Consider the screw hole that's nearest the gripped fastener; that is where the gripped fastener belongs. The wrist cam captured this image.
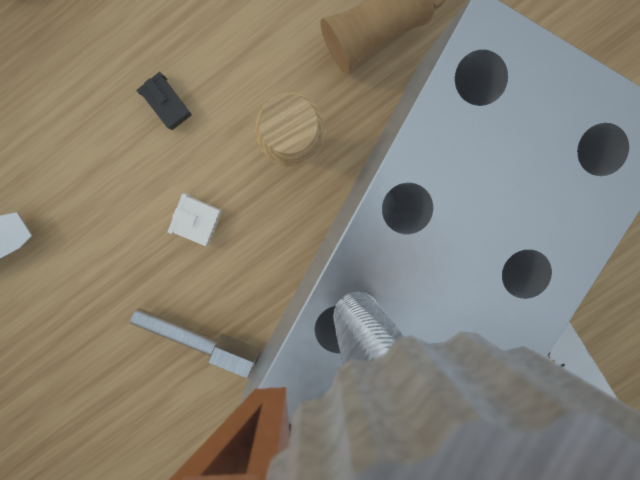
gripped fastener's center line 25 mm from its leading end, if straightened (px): (368, 346)
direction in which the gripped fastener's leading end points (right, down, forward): [-0.01, -0.05, 1.00]
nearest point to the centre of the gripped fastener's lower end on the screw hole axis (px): (339, 331)
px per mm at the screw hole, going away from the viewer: 2.9
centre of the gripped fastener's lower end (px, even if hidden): (357, 314)
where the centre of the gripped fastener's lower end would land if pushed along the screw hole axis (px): (356, 313)

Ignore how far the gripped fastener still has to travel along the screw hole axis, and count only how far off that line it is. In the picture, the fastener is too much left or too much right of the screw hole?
Too much right

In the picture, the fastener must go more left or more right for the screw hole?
More left
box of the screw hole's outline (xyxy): [314, 305, 364, 353]

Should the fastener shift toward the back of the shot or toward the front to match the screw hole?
Toward the back

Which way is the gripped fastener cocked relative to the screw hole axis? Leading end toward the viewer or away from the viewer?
away

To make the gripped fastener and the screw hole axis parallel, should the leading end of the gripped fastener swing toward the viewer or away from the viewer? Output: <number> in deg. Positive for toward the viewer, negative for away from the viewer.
4
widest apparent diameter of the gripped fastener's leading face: 44 px
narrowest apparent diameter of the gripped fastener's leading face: 43 px
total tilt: 4 degrees
